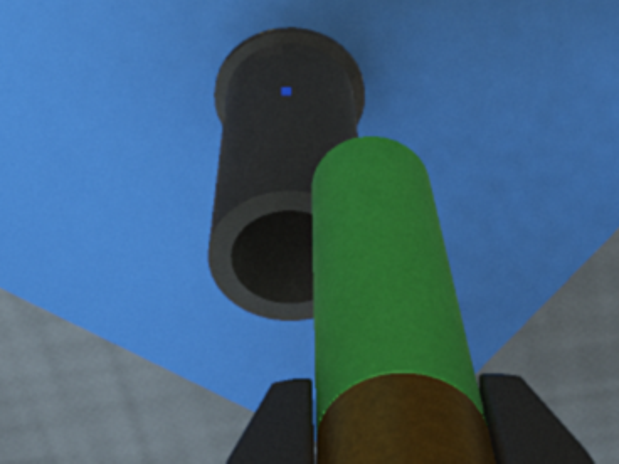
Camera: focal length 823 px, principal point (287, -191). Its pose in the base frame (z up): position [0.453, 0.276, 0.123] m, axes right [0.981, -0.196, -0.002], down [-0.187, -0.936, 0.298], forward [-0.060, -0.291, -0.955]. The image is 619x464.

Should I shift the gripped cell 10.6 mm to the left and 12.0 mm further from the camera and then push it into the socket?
No. Swing the gripped cell's rear end 5.6° further from the camera, pivoting on its tip. Then make that move, and push it straight in.
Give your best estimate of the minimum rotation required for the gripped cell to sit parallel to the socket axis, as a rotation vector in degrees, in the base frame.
[6, 0, 0]
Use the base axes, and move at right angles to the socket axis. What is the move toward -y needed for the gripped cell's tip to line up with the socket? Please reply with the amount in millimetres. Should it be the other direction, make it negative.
10.5
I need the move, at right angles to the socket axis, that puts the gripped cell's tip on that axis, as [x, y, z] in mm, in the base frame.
[-12.1, -10.5, 0.0]
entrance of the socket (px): (289, 258)
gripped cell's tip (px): (370, 187)
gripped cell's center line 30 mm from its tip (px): (398, 416)
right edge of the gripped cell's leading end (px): (430, 184)
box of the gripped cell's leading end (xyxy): [312, 134, 430, 238]
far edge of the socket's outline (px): (293, 303)
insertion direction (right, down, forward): [0.00, -0.30, 0.95]
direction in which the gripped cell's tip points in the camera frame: [0.02, -0.20, 0.98]
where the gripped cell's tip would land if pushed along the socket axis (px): (369, 176)
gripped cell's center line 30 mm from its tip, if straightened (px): (403, 442)
